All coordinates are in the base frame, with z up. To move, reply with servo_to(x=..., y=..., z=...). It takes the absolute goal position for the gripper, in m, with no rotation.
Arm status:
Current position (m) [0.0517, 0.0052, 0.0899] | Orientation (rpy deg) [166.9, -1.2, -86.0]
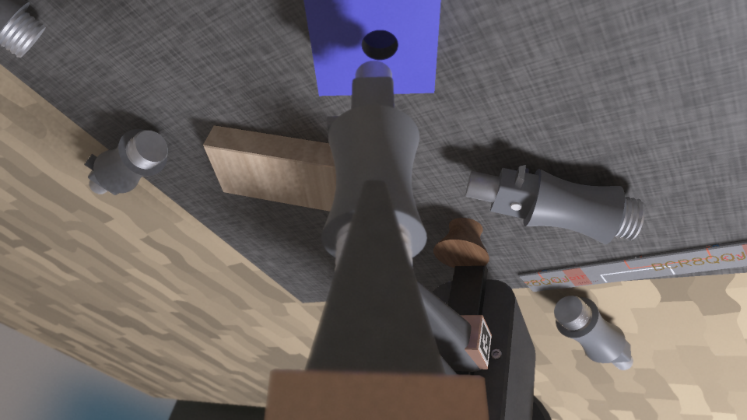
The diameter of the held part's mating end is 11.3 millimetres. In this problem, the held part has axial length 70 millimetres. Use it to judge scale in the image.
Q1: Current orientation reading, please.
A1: [166.9, -1.2, -86.0]

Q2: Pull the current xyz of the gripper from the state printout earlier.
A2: [0.0517, 0.0052, 0.0899]
